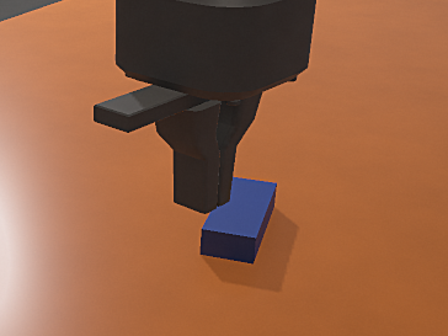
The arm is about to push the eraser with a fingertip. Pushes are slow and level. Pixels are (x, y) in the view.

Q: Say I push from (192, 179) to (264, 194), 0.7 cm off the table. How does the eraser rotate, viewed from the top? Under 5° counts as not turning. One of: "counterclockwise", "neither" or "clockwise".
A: clockwise
